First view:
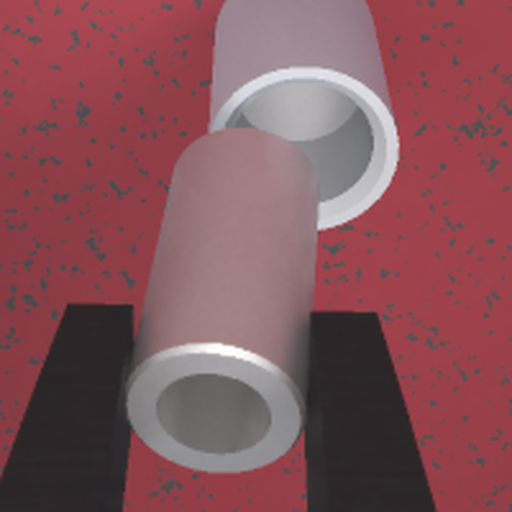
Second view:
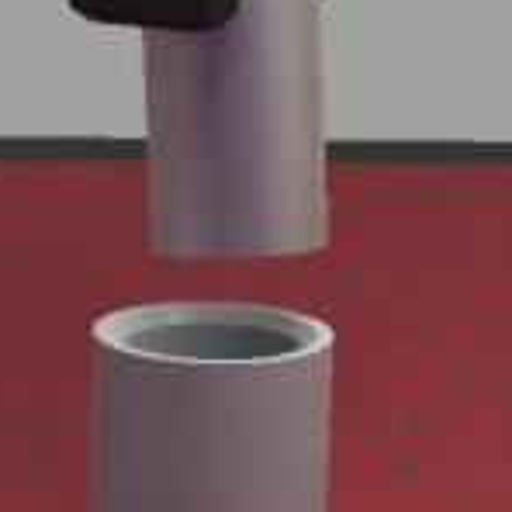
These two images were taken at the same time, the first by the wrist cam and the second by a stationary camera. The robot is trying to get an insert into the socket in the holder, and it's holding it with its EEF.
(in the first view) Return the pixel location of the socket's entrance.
[303, 151]
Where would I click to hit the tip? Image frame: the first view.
[246, 186]
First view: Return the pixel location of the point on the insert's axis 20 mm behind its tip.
[227, 317]
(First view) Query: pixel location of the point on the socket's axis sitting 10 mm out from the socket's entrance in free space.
[306, 199]
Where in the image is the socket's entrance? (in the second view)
[213, 331]
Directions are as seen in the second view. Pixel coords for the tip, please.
[239, 248]
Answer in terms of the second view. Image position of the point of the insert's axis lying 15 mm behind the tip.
[234, 92]
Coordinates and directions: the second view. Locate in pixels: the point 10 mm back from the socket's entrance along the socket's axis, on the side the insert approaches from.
[216, 229]
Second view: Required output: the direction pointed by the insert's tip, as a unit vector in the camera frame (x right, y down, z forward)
[0.04, 0.97, 0.26]
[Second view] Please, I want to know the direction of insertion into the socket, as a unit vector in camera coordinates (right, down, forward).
[-0.03, 0.92, 0.38]
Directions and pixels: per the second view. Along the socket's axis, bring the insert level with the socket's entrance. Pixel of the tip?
[237, 315]
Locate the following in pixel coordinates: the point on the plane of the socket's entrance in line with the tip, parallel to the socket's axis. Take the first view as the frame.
[246, 155]
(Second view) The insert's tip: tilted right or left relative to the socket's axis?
Right
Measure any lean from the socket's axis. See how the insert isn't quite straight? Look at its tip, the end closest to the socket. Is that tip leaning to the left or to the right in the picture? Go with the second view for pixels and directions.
Right
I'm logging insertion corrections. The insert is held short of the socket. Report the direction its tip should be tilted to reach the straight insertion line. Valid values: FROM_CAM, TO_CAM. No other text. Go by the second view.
FROM_CAM
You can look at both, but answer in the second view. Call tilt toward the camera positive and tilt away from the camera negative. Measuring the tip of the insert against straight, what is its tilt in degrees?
+7°
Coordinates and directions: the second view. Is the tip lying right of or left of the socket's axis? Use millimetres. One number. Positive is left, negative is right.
-2.3
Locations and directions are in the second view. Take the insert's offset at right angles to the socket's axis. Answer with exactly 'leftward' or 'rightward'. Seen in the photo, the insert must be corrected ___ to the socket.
leftward
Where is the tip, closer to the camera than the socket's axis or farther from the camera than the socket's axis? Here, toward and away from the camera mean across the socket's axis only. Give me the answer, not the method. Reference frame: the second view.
Farther
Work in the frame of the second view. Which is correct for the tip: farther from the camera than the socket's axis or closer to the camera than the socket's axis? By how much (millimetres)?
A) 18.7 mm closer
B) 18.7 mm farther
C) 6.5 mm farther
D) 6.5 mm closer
C
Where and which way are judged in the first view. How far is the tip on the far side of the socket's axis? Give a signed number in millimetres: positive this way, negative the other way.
0.3
